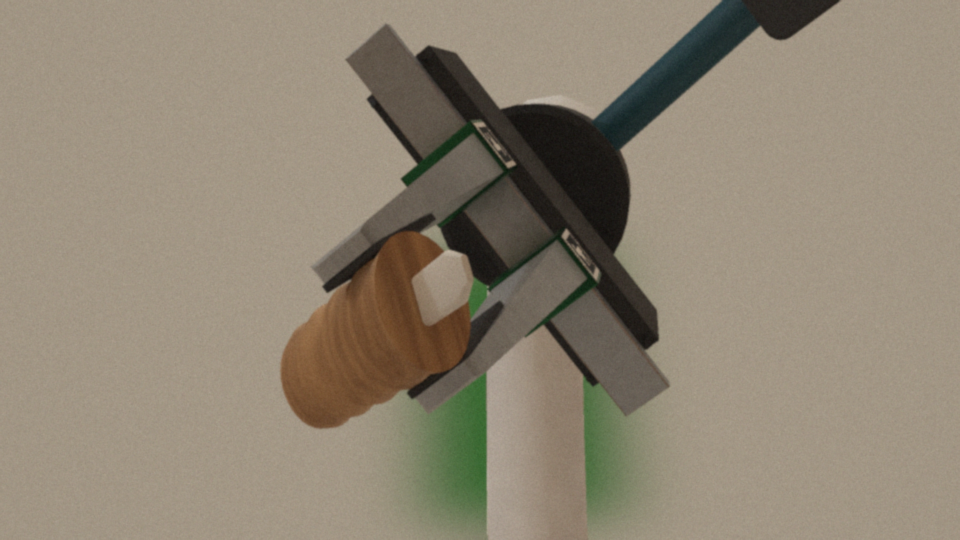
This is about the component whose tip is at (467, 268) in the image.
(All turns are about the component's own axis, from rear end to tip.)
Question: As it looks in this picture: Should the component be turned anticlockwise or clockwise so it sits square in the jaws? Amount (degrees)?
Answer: Anticlockwise, 25.1°
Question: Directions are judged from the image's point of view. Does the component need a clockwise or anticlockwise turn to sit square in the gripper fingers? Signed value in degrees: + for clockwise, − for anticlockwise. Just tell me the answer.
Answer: -25.1
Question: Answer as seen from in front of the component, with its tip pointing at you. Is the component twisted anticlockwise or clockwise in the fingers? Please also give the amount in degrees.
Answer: Clockwise, 25.1°
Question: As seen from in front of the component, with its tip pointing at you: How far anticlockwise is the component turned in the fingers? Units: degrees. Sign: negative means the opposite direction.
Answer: -25.1
